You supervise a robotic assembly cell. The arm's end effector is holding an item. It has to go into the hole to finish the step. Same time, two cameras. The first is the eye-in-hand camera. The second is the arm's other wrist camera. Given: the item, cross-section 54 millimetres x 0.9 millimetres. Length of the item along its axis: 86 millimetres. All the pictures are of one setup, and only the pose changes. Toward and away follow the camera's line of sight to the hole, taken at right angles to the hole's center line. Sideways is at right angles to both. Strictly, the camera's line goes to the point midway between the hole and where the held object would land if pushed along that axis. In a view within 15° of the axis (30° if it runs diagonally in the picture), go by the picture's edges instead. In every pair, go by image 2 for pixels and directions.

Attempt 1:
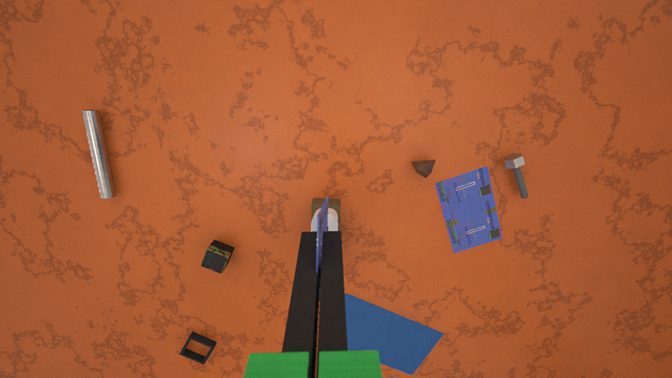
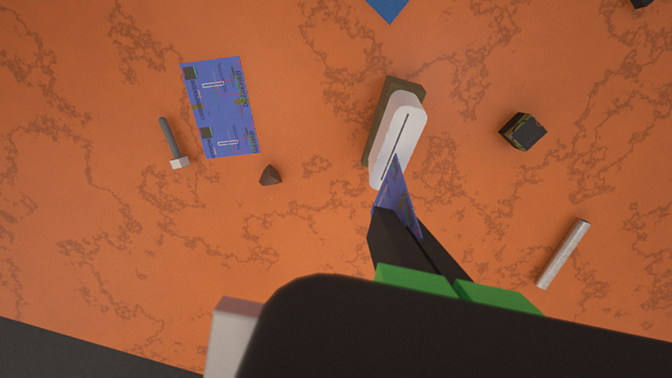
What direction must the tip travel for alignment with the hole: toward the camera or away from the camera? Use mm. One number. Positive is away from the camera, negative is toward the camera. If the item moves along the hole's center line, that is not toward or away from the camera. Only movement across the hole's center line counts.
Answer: -23.7
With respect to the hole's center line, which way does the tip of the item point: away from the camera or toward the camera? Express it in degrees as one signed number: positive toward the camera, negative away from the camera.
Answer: 0
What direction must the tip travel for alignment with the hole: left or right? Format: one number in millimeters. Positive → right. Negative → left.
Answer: 11.7
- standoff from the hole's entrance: 6.4 mm

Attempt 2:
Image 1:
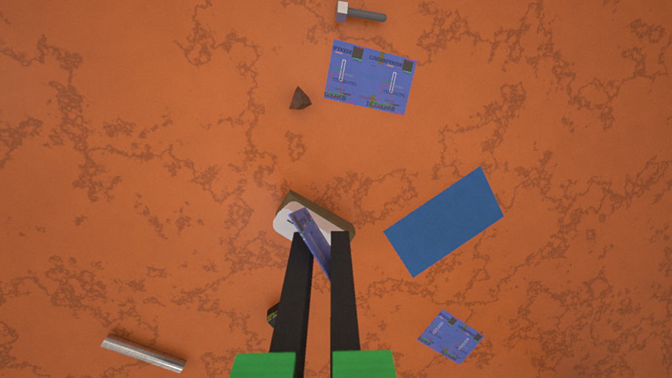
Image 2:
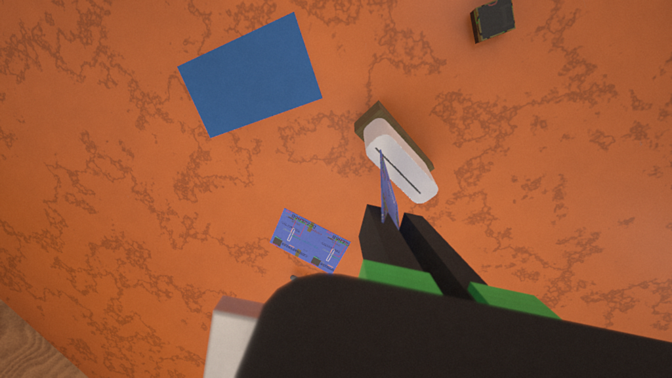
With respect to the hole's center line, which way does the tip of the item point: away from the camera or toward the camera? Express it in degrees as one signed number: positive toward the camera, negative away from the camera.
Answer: 6
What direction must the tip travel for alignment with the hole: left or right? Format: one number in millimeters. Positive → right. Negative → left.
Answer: 8.4
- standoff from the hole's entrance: 8.1 mm

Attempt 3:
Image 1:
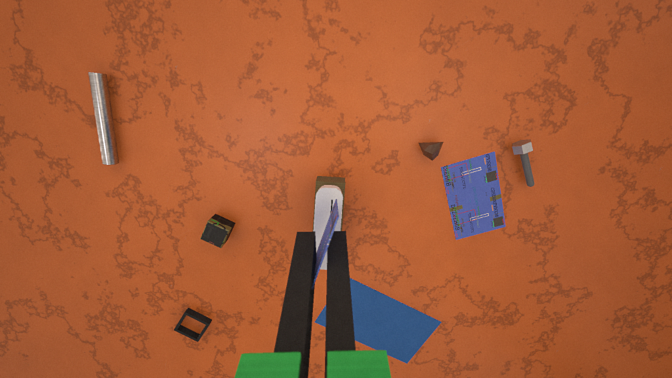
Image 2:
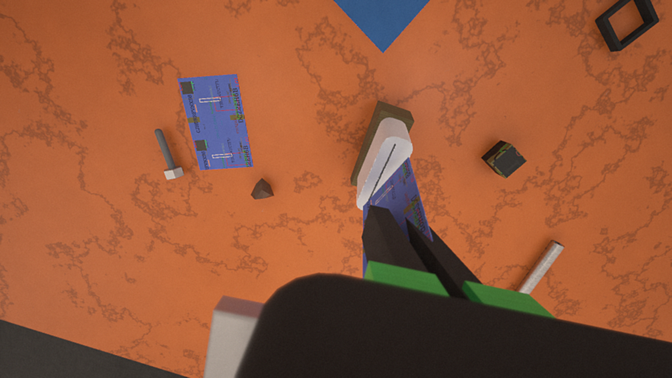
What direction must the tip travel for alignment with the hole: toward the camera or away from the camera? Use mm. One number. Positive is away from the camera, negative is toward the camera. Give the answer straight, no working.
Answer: -4.3
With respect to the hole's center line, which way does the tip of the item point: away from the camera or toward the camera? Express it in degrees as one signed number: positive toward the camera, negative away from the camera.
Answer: 0
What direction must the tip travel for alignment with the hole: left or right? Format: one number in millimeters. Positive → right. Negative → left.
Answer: -2.2
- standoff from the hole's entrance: 5.1 mm
